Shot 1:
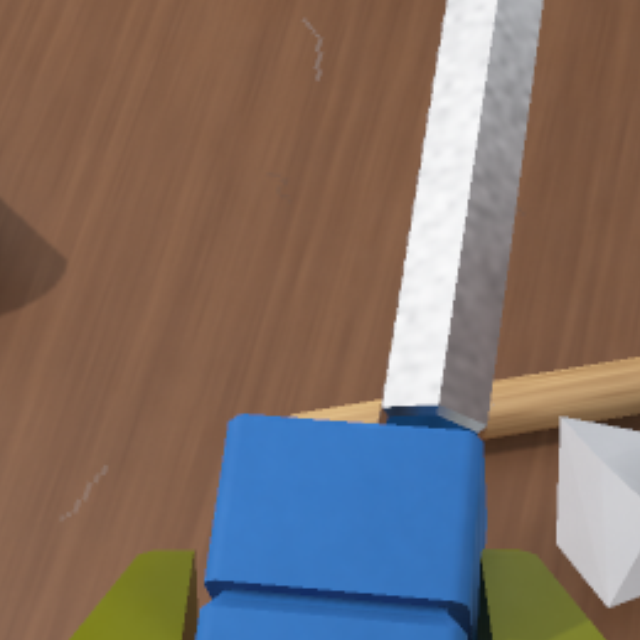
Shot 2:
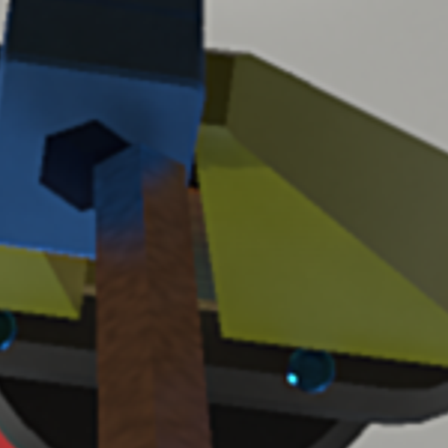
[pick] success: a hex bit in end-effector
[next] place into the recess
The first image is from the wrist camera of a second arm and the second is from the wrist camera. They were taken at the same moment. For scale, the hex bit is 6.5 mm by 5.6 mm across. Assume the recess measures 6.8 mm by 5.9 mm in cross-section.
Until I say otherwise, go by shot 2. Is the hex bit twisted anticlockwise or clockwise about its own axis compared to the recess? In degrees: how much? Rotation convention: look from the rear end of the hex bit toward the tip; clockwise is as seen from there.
Anticlockwise, 9°

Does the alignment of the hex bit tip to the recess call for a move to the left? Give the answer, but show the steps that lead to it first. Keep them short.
Tip at (139, 186), recess at (88, 166)
Gap along the axis ≈ 2.4 mm
Pushed straight in, it lands at (140, 167)
Its miss has a component of 52.0 px to the right
Scale that way ≈ 15.92 px/mm
Offset = 52.0 / 15.92 = 3.3 mm
Answer: Yes
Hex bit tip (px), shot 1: (430, 434)
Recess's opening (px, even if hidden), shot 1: (364, 468)
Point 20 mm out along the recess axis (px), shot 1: (402, 142)
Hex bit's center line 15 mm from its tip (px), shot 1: (465, 194)
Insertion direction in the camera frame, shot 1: [-0.12, 0.90, -0.42]
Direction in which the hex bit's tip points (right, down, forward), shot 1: [-0.16, 0.88, -0.45]
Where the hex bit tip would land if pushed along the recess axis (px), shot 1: (425, 476)

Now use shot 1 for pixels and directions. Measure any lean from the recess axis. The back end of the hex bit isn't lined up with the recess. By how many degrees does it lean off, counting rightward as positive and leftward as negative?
+2°

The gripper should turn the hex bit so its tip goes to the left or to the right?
So the tip goes to the right.

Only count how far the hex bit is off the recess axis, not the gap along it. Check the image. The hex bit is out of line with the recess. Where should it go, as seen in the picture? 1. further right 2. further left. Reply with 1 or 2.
2

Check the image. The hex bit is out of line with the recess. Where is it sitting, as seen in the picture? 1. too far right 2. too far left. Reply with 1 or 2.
1
